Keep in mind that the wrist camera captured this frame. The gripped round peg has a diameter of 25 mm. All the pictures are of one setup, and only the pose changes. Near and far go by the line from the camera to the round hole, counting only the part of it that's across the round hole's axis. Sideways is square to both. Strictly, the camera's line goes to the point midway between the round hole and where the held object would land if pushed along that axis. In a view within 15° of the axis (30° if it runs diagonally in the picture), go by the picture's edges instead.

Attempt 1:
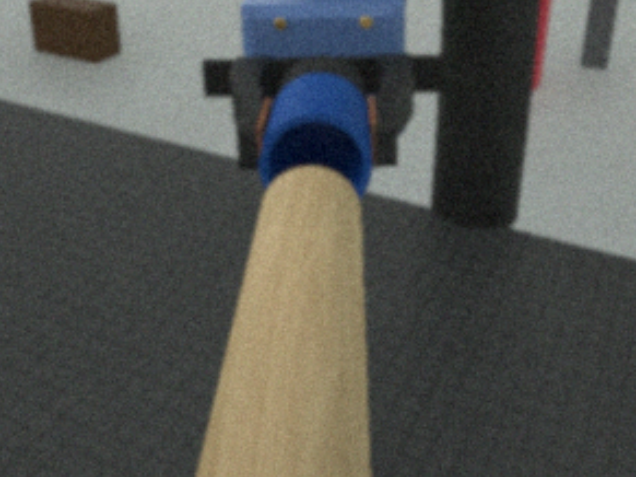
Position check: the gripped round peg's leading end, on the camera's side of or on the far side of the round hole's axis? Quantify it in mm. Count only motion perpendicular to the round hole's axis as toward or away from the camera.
0.0 mm

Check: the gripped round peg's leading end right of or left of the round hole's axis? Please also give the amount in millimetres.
0.0 mm

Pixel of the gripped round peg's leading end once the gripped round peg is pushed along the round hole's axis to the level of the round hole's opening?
(315, 167)

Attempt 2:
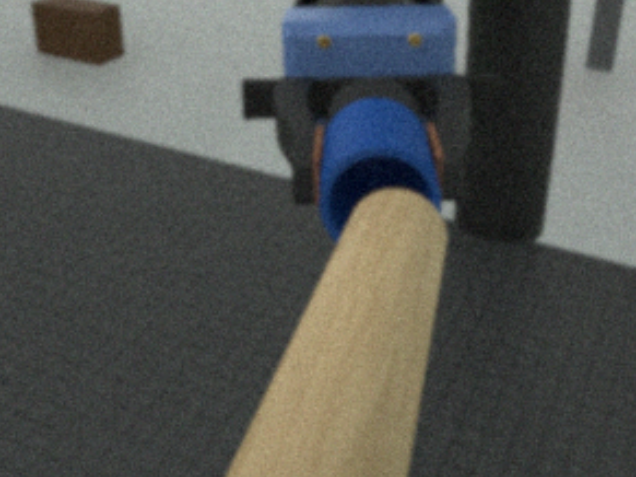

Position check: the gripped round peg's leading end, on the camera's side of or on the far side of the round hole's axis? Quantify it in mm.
Far side, 3.1 mm

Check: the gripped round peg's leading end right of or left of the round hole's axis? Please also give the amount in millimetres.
Right, 3.3 mm

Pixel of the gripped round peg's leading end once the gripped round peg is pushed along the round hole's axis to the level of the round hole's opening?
(394, 213)

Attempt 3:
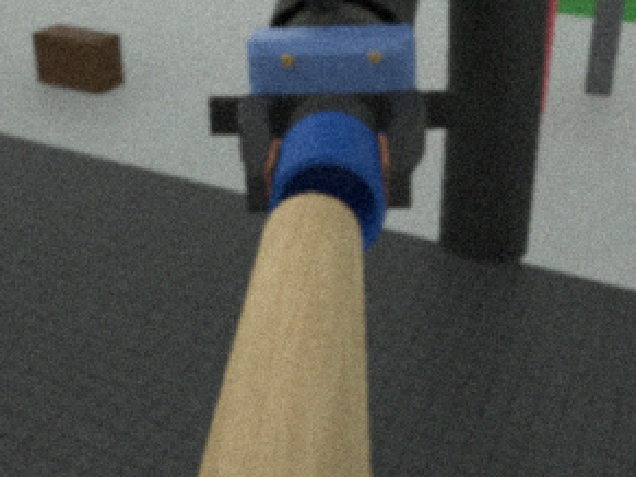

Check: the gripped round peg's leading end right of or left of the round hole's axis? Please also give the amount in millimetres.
Left, 3.3 mm

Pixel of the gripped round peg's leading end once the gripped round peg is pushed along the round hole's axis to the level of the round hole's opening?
(315, 210)

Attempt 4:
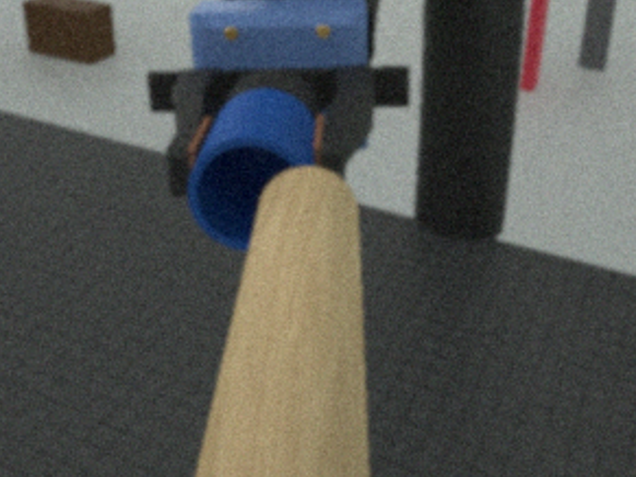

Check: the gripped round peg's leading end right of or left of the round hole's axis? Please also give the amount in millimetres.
Right, 15.6 mm

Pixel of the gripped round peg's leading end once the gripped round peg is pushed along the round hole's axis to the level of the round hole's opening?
(310, 199)

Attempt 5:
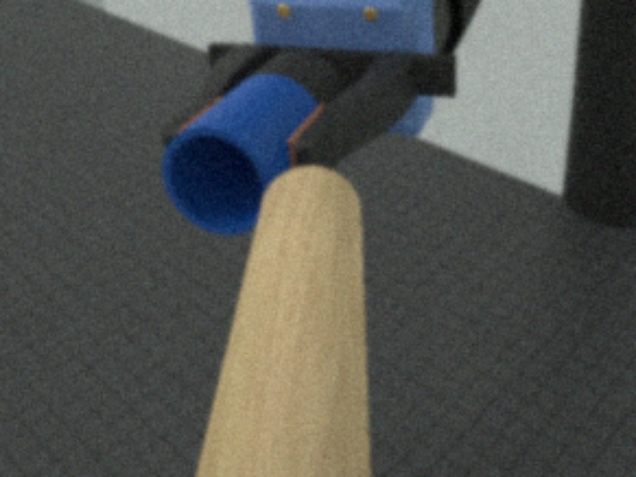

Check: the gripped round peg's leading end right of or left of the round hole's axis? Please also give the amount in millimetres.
Right, 24.0 mm

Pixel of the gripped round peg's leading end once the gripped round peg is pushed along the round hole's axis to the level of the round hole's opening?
(320, 199)

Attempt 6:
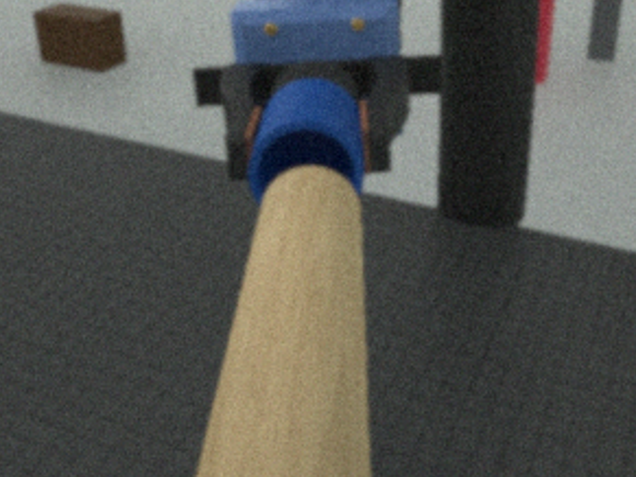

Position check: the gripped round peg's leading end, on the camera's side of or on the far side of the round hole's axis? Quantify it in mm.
Camera's side, 0.6 mm

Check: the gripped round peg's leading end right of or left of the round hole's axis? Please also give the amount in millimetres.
Right, 2.4 mm

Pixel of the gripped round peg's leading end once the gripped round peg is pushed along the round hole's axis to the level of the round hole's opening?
(314, 174)

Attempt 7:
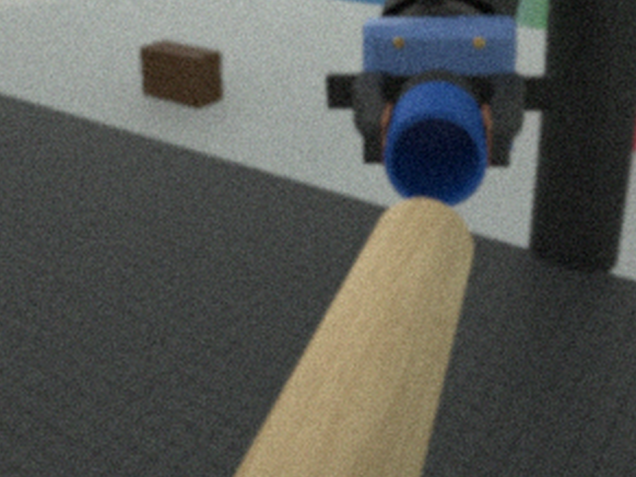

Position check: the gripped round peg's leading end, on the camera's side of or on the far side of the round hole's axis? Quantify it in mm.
Far side, 5.1 mm

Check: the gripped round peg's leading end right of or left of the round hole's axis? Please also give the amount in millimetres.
Left, 1.9 mm

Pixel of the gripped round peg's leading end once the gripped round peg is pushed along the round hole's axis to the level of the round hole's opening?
(428, 175)
